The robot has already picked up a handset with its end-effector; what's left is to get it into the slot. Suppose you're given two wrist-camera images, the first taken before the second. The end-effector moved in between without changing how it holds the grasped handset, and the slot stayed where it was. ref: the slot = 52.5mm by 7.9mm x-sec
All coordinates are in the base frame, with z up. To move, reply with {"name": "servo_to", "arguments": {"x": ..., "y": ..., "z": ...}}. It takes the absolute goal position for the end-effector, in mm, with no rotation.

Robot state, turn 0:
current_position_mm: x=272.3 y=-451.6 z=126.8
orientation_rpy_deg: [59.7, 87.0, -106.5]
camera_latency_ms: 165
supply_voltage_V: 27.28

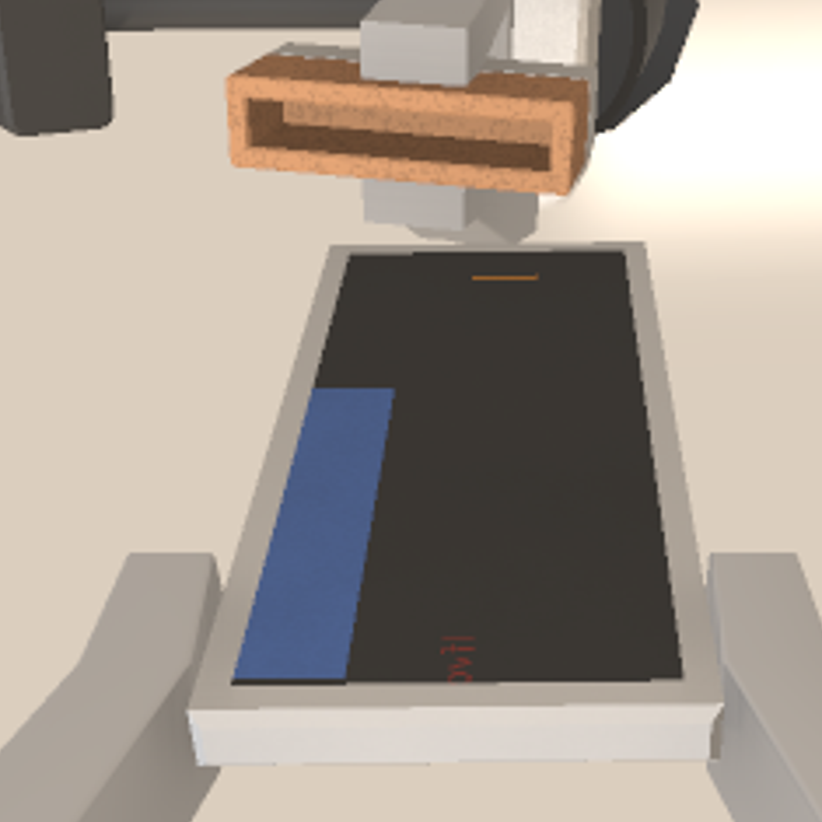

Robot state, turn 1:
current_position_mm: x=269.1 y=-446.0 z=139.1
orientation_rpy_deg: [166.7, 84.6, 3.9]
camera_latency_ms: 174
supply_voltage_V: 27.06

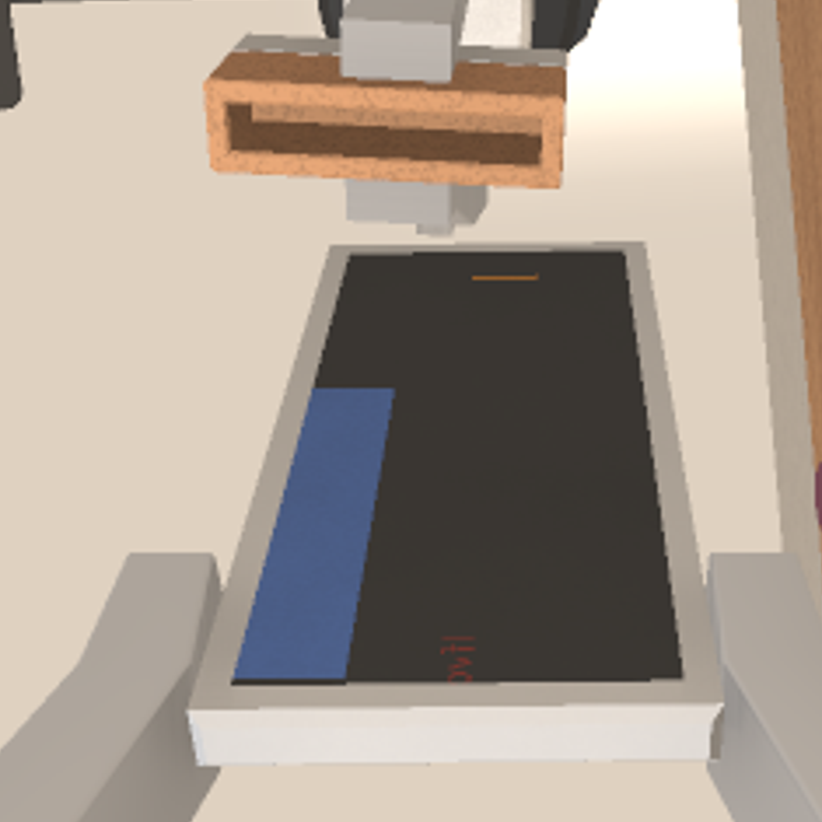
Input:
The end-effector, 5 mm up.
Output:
{"name": "servo_to", "arguments": {"x": 269.1, "y": -446.0, "z": 144.1}}
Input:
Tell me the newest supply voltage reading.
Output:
27.06 V
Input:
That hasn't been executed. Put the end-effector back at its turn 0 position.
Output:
{"name": "servo_to", "arguments": {"x": 272.3, "y": -451.6, "z": 126.8}}
